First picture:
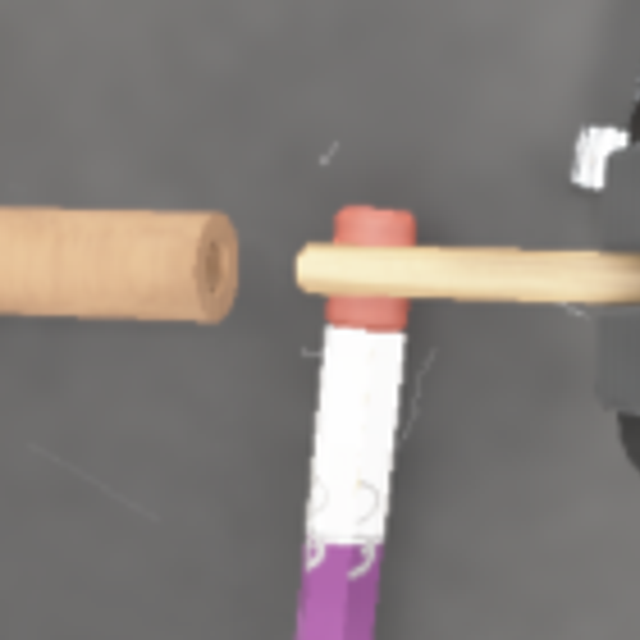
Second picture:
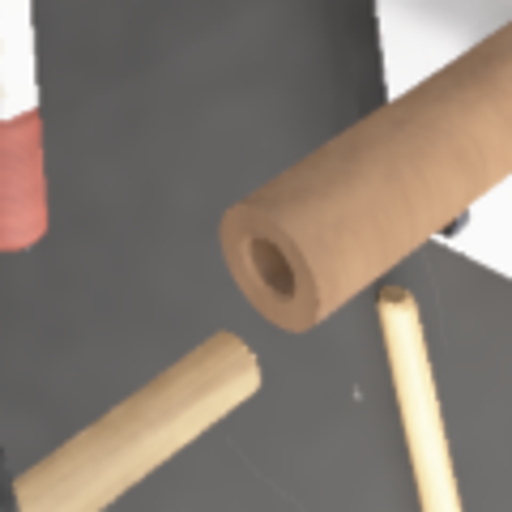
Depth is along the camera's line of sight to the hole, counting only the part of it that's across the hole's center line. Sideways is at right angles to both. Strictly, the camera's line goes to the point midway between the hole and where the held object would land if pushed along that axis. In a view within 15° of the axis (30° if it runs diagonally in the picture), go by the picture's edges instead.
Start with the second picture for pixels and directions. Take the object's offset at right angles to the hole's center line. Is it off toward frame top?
No
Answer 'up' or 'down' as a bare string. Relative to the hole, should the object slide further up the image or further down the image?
up
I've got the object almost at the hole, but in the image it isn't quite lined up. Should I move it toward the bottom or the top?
top
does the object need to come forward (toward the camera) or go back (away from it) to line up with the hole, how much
back, 3.4 mm
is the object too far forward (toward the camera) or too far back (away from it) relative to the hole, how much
too far forward, 3.4 mm
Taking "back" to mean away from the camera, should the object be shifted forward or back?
back
